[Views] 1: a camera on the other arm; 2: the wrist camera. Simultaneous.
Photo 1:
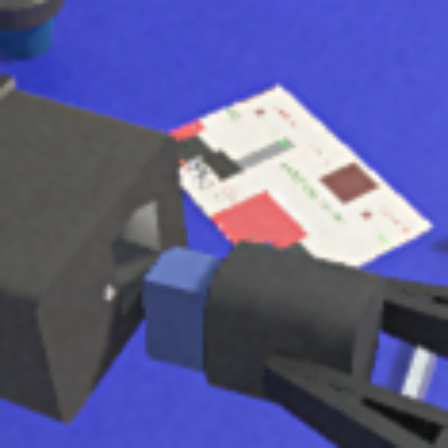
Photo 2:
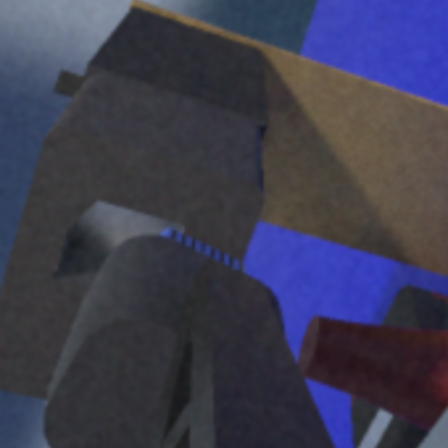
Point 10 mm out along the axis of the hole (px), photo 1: [192, 271]
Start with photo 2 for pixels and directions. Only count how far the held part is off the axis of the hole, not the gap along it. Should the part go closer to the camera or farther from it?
Closer
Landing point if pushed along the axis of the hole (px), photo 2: [187, 272]
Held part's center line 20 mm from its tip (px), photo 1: [273, 324]
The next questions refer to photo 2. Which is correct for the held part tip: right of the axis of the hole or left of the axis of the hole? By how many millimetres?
9 mm right
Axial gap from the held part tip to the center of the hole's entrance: 3 mm
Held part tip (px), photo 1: [160, 295]
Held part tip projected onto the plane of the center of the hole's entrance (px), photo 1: [142, 289]
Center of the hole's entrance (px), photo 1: [137, 253]
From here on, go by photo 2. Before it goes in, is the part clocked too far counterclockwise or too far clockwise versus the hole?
clockwise
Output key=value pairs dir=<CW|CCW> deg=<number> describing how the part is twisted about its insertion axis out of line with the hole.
dir=CW deg=10
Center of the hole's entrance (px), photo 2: [127, 254]
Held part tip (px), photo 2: [185, 283]
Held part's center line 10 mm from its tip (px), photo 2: [182, 313]
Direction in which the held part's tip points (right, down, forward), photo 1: [-0.94, -0.20, 0.28]
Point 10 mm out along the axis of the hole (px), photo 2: [117, 287]
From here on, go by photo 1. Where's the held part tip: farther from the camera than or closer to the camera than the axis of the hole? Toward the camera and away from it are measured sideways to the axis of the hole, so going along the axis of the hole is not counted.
Farther
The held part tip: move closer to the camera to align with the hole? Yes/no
Yes
